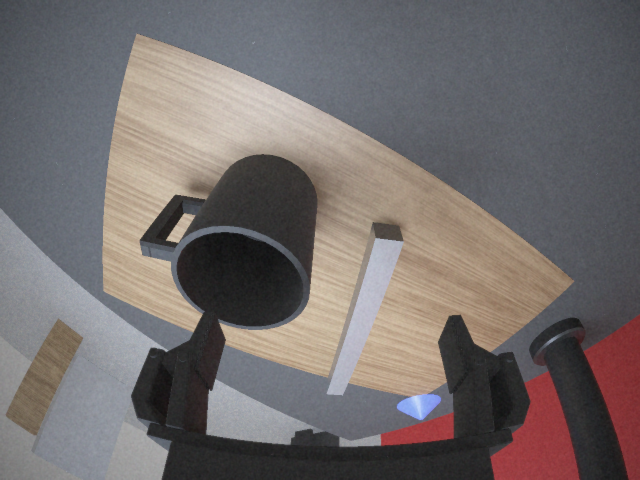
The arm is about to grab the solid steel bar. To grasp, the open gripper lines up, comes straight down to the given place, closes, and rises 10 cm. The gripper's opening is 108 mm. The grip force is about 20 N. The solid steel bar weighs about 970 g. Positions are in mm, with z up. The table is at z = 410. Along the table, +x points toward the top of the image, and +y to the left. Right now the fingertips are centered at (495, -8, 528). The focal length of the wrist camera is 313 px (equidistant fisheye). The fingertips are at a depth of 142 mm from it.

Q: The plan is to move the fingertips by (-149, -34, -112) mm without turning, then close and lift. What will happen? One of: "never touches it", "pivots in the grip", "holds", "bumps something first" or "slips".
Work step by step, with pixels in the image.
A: Open fingertips: (310, 330) and (411, 329)
Their height above the table: 6 mm
Way in: clear.
The fingers overlap it by 15 mm from their tips.
Width at the pads: 24 mm
Once gripped, the pads press on it about 5° from head-on.
Weight: about 970 g
Center of mass: (354, 333), 2 mm horizontally from the middle of where it's gripped
The pads can hold that.
Answer: holds
